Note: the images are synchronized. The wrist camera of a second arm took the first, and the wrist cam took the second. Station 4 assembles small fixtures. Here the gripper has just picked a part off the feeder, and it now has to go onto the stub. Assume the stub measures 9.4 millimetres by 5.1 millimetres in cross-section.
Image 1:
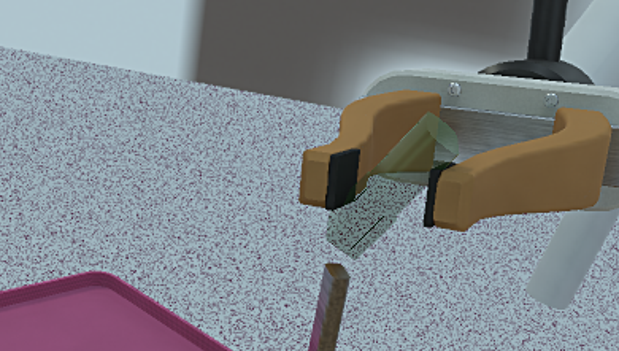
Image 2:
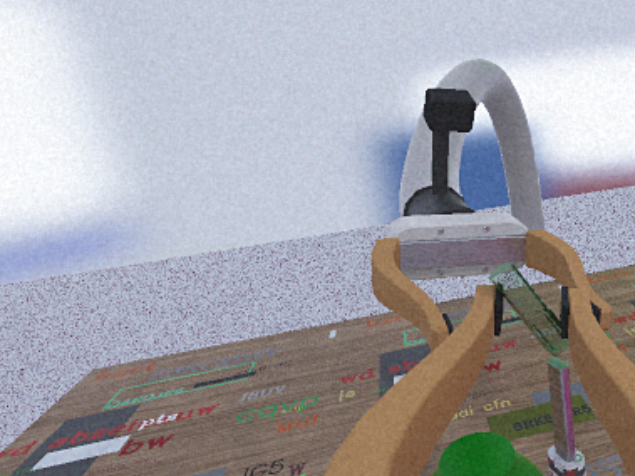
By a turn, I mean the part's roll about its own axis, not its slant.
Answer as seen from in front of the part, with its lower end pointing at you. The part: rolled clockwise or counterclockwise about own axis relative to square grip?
clockwise
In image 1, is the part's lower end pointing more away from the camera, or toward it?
away
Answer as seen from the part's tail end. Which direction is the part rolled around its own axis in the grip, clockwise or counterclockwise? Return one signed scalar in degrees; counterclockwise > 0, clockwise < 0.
24
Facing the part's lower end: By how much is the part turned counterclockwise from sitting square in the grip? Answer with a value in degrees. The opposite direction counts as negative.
-24
